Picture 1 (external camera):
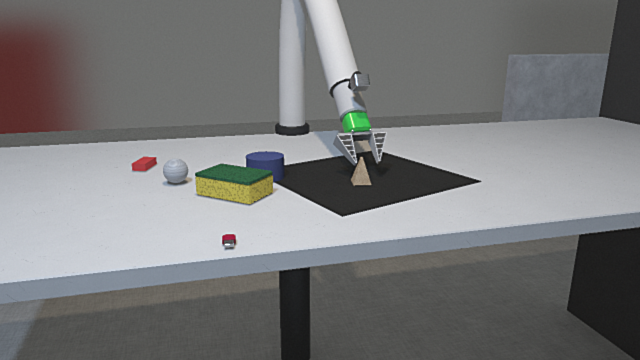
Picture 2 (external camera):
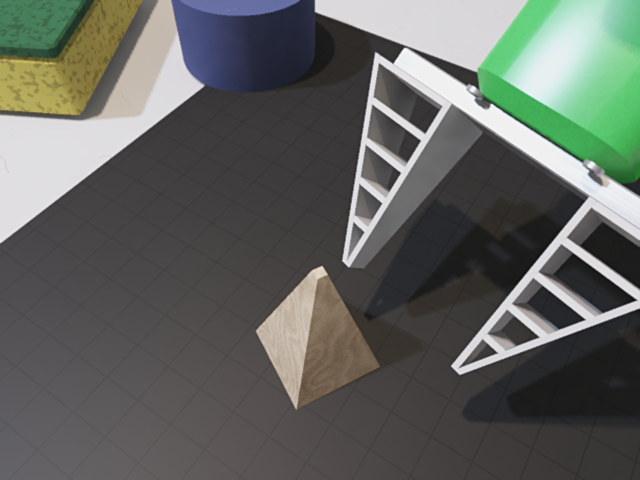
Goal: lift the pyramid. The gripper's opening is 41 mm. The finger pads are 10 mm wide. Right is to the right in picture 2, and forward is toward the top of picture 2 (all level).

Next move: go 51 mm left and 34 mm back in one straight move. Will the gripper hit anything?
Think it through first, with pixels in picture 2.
Path of the gripper's tip: (403, 313) to (213, 427)
Height above the table: 29 mm to 29 mm
After 9 mm, a finger hits the pyramid at (327, 278).
Answer: Yes
